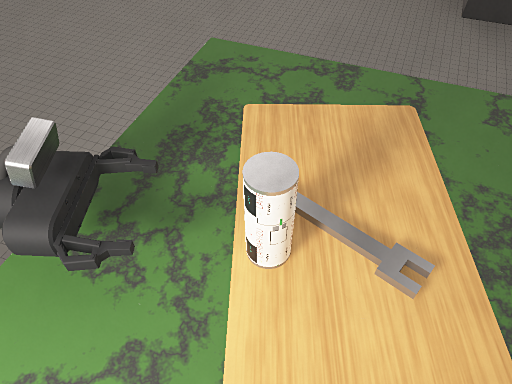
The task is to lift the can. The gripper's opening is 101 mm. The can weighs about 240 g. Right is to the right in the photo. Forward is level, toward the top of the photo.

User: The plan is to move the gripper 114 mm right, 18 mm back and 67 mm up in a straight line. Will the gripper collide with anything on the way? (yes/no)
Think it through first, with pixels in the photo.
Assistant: Path of the gripper's tip: (145, 203) to (250, 172)
Height above the table: 72 mm to 139 mm
Nothing is in the way.
Answer: no
